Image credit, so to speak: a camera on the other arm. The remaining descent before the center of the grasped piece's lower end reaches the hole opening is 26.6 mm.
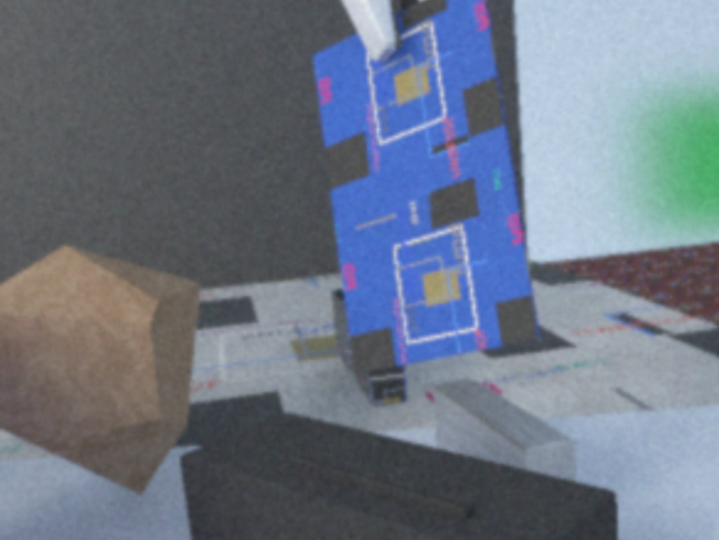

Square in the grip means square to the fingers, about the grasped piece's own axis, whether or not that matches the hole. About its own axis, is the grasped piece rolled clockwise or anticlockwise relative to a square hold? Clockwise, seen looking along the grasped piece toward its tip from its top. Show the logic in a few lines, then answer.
Across its tip, its midline runs from (359, 373) to (534, 340)
Square in the fingers, that would run from (401, 369) to (489, 343)
So it's rolled about 30° anticlockwise
Answer: anticlockwise
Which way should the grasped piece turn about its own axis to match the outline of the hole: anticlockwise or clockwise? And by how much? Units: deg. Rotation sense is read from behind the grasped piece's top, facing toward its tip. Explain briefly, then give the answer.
Across its tip, its midline runs from (359, 373) to (534, 340)
Matched to the hole, that would run from (365, 372) to (528, 340)
So it's rolled about 5° anticlockwise
Answer: 5 deg clockwise
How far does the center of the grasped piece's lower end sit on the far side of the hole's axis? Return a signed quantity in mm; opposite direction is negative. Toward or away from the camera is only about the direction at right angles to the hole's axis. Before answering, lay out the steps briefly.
Tip at (440, 357), hole at (373, 477)
Gap along the axis ≈ 26.6 mm
Pushed straight in, it lands at (448, 464)
Its miss has a component of 7.1 px further from the camera
Scale that way ≈ 1.65 px/mm
Offset = 7.1 / 1.65 = 4.3 mm
Answer: 4.3
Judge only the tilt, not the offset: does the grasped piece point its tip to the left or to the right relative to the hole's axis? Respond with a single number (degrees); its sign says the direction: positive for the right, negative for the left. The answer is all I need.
3
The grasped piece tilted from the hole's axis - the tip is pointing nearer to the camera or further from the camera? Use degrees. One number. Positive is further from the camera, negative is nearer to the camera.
-19
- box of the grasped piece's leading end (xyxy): [358, 340, 535, 373]
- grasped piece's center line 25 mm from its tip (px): (425, 254)
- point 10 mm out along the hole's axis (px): (369, 437)
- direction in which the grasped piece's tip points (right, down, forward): [0.14, 0.98, -0.14]
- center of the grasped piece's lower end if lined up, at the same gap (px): (363, 369)
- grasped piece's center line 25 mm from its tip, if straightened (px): (432, 253)
